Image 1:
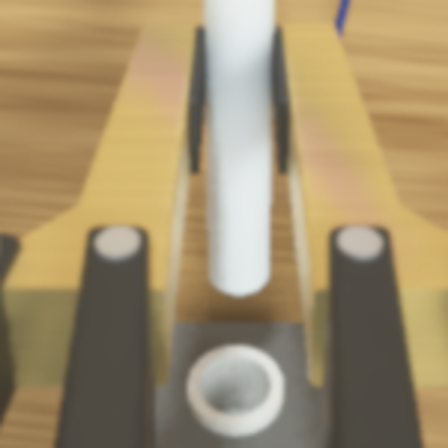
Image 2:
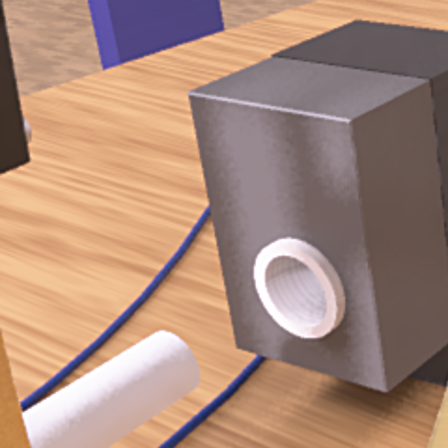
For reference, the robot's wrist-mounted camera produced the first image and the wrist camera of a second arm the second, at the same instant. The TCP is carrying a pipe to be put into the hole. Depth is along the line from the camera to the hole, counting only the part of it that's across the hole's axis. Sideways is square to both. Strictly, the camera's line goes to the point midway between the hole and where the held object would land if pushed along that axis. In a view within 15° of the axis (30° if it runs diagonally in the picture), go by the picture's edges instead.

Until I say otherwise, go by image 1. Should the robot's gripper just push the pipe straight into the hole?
Yes. It's lined up and straight, so push it straight in.
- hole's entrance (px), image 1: (235, 384)
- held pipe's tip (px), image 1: (238, 272)
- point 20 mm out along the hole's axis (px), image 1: (235, 311)
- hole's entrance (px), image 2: (295, 291)
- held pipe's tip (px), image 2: (174, 361)
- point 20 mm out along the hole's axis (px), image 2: (222, 338)
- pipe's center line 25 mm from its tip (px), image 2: (58, 435)
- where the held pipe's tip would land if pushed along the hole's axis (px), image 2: (291, 287)
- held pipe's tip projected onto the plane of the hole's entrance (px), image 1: (238, 387)
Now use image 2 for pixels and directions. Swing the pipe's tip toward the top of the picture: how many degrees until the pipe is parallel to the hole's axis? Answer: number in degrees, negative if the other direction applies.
0
